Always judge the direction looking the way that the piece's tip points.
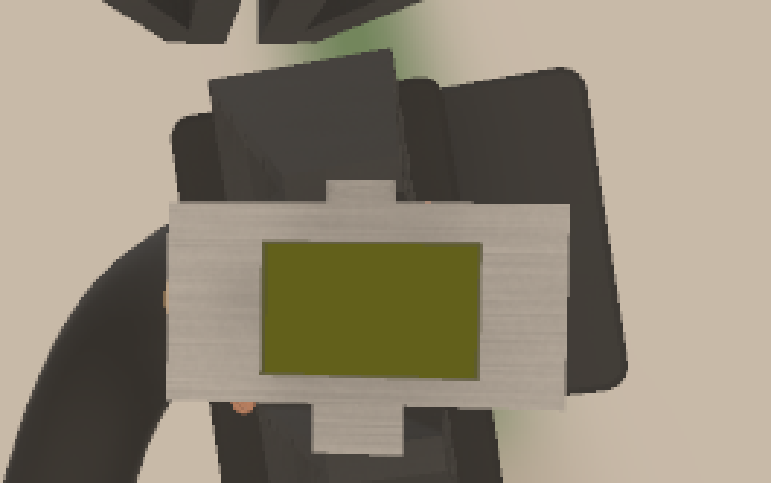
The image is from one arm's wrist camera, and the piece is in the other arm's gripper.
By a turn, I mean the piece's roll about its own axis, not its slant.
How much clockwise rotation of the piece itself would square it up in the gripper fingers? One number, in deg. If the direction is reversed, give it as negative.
9
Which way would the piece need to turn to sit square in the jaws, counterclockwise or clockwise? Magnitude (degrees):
clockwise, 9°
